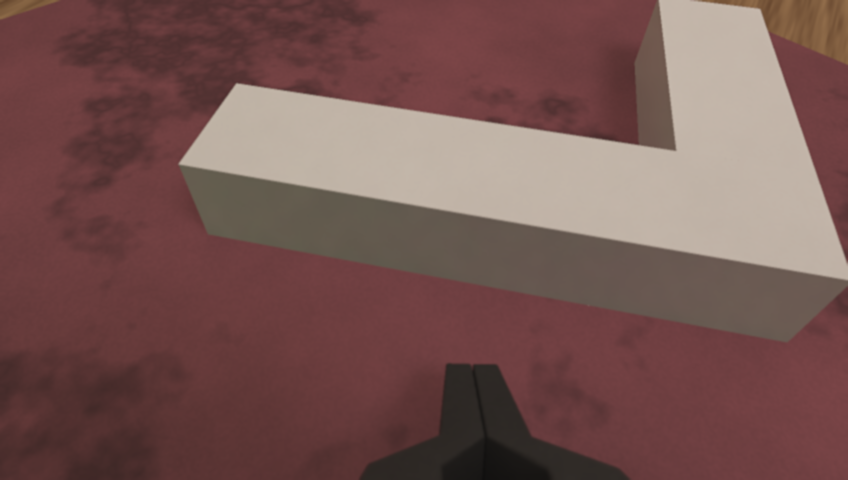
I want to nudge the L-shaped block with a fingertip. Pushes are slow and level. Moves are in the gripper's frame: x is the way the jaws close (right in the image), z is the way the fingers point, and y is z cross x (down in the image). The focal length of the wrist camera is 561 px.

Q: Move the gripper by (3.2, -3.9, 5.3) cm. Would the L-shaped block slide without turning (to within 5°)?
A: Yes
